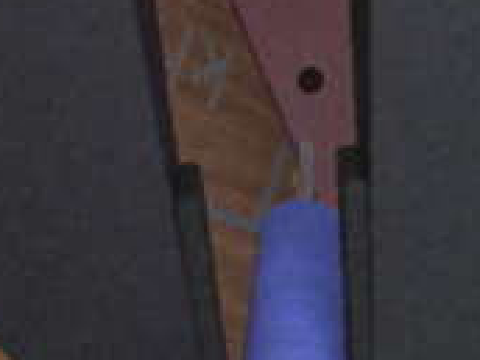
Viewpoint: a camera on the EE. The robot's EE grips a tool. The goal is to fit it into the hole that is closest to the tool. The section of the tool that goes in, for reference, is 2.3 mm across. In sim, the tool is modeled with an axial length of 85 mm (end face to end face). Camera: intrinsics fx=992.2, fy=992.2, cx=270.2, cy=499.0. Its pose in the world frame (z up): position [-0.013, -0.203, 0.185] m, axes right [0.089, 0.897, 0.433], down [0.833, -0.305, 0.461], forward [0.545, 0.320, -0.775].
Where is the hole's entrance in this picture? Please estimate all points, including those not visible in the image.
[310, 80]
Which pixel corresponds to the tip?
[307, 139]
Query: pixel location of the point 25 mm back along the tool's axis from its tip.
[303, 215]
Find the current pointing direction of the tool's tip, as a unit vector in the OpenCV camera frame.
[0.05, -0.67, 0.74]
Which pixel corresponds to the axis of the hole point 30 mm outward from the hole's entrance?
[325, 151]
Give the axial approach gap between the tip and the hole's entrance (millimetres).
27.2
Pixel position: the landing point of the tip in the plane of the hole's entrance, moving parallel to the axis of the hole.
[296, 75]
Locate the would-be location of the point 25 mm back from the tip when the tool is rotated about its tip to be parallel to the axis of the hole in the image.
[321, 215]
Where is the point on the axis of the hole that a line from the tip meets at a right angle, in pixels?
[323, 144]
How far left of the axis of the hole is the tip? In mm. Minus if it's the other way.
2.2
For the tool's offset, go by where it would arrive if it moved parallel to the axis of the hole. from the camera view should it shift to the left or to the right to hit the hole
to the right
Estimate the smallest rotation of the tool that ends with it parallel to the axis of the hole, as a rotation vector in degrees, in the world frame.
[-5, 0, 1]
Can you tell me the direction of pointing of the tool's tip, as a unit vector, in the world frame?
[-0.15, 0.49, -0.86]
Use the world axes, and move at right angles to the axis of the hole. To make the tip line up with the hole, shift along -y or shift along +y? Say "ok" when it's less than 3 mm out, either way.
ok
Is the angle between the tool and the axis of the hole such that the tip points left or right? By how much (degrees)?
5° right
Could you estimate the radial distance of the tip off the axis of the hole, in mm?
2.6
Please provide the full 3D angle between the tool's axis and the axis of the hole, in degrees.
5
